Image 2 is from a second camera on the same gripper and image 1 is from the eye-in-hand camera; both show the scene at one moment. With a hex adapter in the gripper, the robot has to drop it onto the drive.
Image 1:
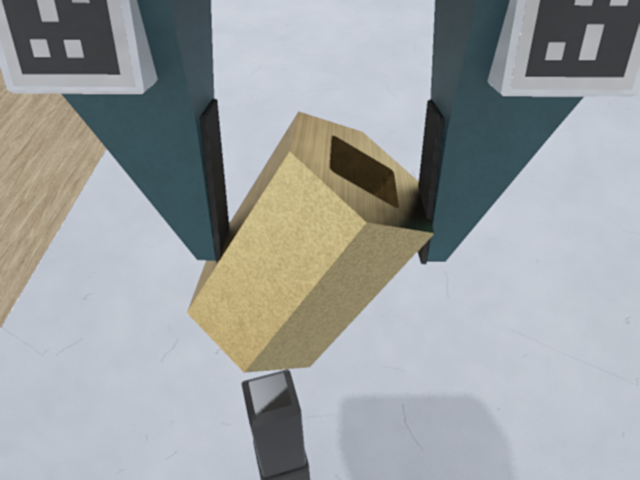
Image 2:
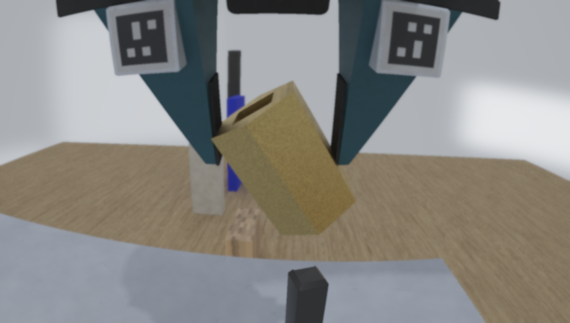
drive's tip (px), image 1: (270, 393)
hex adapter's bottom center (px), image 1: (255, 314)
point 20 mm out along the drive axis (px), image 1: (262, 348)
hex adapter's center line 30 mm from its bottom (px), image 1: (334, 209)
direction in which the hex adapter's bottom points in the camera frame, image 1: [-0.52, 0.68, 0.52]
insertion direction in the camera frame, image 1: [0.02, 0.70, 0.72]
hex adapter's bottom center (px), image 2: (316, 206)
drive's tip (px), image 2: (308, 274)
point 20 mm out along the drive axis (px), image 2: (312, 229)
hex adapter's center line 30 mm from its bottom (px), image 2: (269, 133)
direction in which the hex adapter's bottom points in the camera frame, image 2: [0.51, 0.79, 0.33]
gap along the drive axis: 30.0 mm
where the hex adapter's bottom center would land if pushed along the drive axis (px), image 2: (310, 277)
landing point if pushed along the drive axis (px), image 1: (268, 386)
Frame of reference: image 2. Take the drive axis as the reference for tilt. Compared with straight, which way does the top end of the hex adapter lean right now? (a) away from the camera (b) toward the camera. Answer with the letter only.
b
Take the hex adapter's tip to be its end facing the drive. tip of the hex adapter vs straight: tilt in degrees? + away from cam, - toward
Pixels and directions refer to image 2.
+14°
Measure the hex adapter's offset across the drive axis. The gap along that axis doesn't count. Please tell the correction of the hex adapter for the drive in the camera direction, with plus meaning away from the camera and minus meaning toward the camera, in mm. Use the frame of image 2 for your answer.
+1.6 mm
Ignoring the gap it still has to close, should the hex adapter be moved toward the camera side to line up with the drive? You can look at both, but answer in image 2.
No
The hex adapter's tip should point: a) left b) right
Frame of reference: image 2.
a
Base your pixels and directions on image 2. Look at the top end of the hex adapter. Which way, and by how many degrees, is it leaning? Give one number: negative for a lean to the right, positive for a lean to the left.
+31°
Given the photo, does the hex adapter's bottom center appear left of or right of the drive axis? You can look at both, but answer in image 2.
right
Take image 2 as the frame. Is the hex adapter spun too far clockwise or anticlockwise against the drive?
clockwise
